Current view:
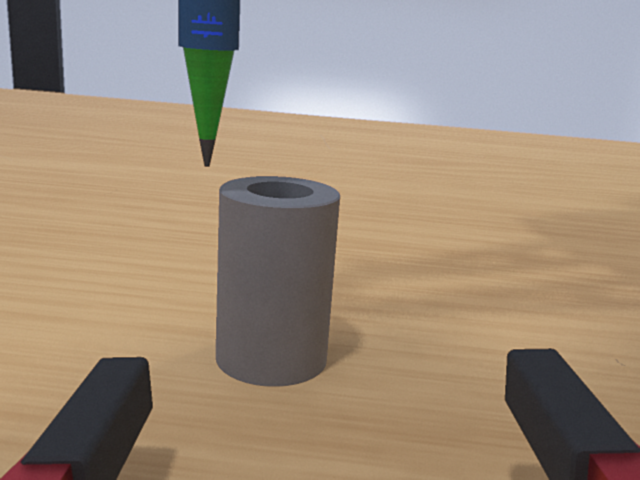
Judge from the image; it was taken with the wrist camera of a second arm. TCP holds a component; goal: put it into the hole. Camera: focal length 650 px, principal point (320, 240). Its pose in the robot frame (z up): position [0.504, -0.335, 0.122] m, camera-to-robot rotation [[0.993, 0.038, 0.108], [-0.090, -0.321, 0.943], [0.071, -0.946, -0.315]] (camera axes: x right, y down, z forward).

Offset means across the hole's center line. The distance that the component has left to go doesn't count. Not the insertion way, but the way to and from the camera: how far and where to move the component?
5.8 mm farther from the camera

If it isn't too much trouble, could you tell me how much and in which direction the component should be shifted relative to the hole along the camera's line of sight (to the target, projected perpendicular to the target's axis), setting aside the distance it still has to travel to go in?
5.8 mm away from the camera

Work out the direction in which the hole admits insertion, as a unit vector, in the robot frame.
[0.00, 0.00, -1.00]

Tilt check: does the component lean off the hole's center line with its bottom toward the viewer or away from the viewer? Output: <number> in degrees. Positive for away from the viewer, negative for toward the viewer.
0

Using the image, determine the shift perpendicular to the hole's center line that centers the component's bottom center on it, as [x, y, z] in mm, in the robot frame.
[17.1, 6.0, 0.0]

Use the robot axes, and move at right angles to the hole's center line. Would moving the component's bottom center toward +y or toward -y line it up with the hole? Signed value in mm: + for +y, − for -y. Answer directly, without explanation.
6.0

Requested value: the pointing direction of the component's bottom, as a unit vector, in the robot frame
[0.00, 0.00, -1.00]

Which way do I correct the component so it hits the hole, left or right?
right

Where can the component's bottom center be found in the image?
(207, 166)

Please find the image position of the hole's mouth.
(280, 189)

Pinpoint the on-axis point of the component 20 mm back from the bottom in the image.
(208, 75)

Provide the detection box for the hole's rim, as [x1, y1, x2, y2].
[246, 181, 313, 198]

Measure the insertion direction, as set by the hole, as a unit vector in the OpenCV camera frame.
[-0.07, 0.95, 0.32]

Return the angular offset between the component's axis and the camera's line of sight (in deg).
78

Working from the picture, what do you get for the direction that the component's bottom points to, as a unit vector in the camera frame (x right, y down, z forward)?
[-0.07, 0.95, 0.32]

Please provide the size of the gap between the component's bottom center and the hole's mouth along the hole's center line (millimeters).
6.1
